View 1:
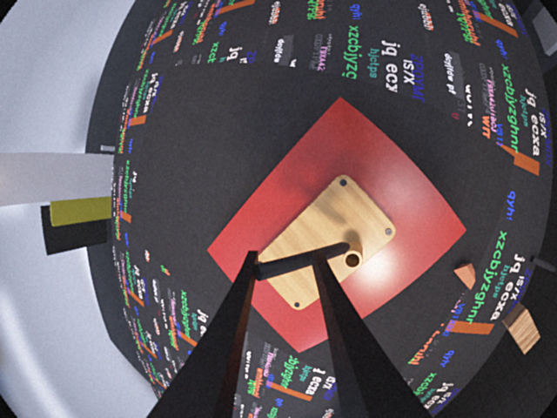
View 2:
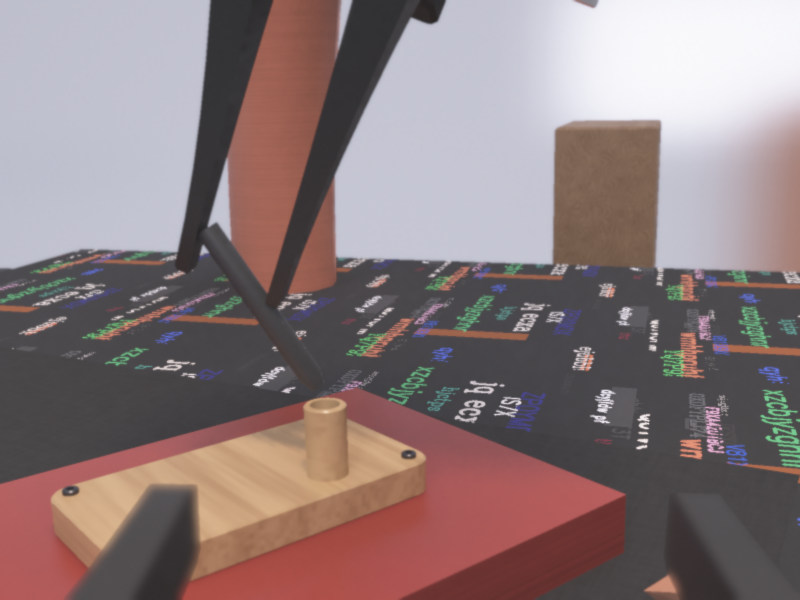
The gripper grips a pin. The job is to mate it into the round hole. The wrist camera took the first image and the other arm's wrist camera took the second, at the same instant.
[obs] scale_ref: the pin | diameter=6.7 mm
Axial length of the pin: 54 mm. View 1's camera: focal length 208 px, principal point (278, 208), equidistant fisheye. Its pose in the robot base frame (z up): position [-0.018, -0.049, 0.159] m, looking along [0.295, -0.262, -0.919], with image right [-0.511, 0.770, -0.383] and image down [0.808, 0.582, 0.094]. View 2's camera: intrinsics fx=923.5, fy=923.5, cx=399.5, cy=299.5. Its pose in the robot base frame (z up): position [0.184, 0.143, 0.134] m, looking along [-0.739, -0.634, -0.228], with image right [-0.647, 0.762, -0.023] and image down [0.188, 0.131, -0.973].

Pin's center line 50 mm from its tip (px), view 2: (215, 240)
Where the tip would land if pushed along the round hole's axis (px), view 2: (318, 393)
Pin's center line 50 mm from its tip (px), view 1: (265, 270)

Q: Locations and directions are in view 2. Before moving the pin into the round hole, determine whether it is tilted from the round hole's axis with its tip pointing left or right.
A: Right

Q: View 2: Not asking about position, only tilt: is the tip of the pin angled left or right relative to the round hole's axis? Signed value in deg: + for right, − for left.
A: 32
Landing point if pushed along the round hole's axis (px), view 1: (347, 245)
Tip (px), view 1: (347, 246)
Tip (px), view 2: (318, 386)

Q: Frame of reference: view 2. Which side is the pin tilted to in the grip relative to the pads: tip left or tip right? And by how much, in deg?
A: Right, 54 deg

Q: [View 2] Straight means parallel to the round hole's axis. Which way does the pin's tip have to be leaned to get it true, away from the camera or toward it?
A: Away

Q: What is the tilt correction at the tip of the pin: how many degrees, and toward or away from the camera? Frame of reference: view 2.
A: 7° away from the camera
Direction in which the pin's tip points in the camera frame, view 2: [0.56, 0.82, 0.14]

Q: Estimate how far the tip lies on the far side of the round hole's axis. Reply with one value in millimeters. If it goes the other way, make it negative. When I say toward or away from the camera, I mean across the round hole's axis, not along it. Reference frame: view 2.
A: 9.1

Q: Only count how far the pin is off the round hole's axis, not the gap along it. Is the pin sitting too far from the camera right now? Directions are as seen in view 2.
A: Yes
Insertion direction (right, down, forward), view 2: [0.02, 0.97, 0.23]
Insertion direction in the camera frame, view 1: [0.38, -0.09, 0.92]
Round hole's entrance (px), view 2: (324, 404)
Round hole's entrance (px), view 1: (352, 260)
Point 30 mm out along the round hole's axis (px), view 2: (320, 297)
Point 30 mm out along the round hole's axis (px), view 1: (348, 284)

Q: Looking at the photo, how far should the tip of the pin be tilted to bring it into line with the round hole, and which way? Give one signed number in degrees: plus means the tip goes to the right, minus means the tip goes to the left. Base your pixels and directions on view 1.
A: -32°
